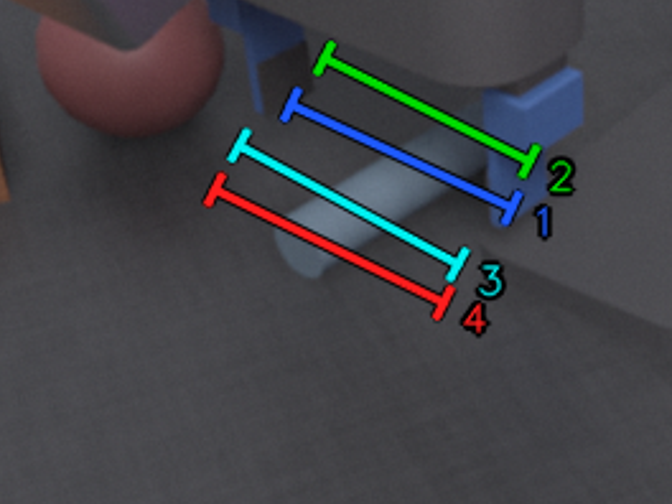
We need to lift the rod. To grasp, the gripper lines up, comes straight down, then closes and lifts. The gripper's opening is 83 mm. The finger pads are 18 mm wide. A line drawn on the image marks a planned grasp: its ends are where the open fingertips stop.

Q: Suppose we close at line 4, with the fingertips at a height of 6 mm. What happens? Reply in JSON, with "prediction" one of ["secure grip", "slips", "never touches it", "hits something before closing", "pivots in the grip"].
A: {"prediction": "secure grip"}
